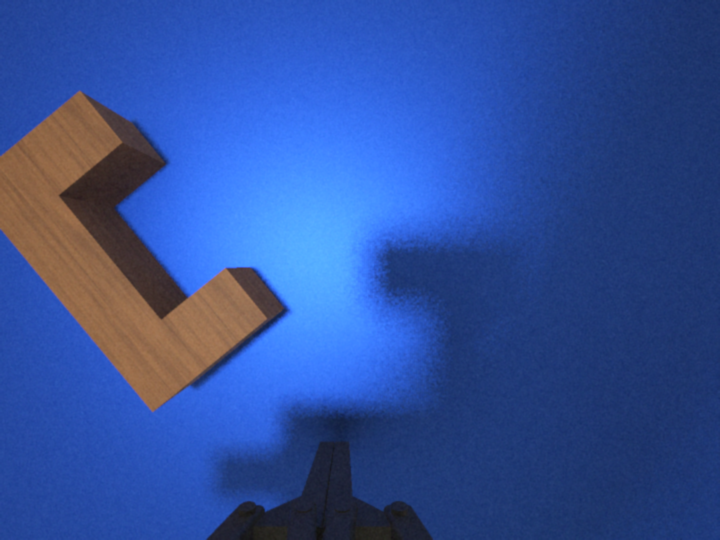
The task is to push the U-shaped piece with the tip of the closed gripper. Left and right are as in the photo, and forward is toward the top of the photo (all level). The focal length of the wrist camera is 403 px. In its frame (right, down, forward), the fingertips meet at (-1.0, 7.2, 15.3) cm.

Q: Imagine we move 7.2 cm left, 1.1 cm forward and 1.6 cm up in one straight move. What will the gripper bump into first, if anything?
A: Nothing
